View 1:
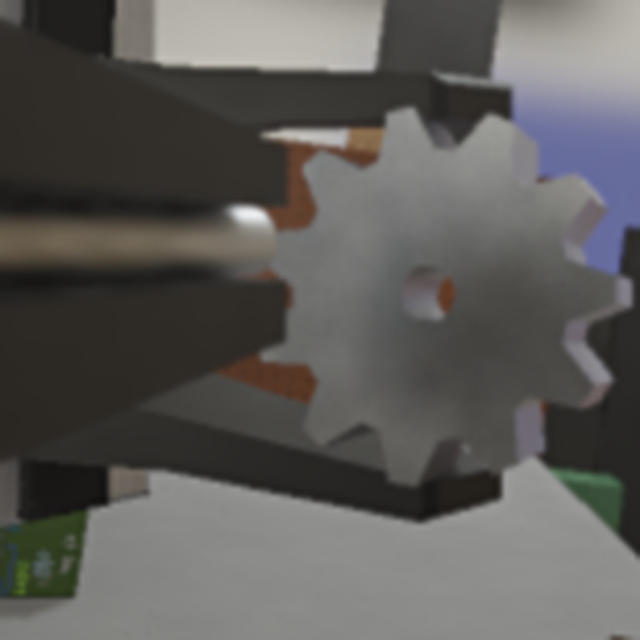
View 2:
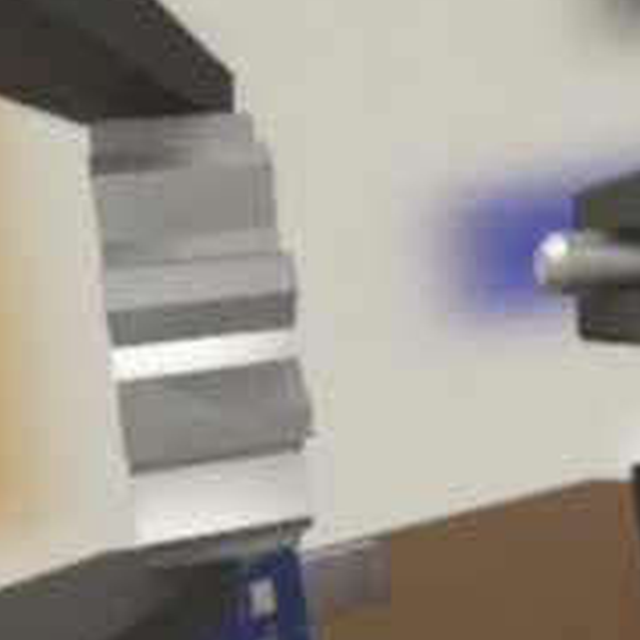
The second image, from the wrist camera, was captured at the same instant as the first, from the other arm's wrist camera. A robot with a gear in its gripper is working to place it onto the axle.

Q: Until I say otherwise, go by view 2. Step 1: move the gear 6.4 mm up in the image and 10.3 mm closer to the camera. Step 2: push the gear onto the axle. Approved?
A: No. Swing the gear's rear end 4 deg up in the image, pivoting on its leading end. Then make that move, and guide it straight on.

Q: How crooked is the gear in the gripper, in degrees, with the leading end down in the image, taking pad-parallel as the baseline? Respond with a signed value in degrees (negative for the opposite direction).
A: -7
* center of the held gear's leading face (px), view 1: (427, 293)
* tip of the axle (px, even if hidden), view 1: (252, 243)
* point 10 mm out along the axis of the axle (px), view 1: (291, 243)
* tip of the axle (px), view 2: (542, 264)
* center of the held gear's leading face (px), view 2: (272, 331)
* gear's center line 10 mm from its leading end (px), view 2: (184, 341)
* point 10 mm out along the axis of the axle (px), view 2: (457, 267)
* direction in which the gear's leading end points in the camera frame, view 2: [0.96, -0.13, 0.24]
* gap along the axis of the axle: 29.5 mm
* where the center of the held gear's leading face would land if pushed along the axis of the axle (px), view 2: (510, 320)
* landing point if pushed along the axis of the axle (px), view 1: (343, 304)
